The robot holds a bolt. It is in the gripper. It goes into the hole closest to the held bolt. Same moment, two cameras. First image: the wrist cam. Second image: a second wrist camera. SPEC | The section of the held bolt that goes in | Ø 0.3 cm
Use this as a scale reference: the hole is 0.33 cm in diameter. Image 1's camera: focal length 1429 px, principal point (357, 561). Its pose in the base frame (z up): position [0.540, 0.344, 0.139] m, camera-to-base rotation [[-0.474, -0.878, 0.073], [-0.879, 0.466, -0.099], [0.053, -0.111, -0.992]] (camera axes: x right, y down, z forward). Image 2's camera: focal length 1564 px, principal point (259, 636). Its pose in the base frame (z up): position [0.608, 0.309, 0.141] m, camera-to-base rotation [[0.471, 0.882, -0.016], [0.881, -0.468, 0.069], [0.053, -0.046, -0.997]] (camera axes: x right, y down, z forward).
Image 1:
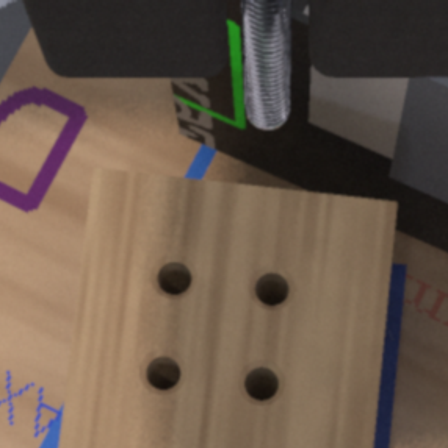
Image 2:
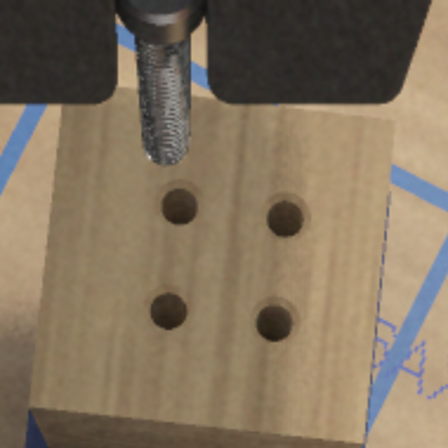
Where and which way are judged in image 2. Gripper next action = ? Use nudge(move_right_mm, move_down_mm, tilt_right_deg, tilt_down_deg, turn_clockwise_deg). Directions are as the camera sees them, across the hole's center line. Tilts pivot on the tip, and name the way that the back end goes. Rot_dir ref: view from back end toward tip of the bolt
nudge(0.0, 0.0, 0, 0, 0)
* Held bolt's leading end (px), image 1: (267, 110)
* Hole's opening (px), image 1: (271, 287)
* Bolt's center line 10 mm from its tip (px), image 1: (267, 40)
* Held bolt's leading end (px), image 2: (166, 144)
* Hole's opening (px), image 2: (168, 309)
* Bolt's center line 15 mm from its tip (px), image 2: (162, 40)
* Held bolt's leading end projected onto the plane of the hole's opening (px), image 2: (169, 309)
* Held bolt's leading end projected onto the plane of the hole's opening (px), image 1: (271, 287)
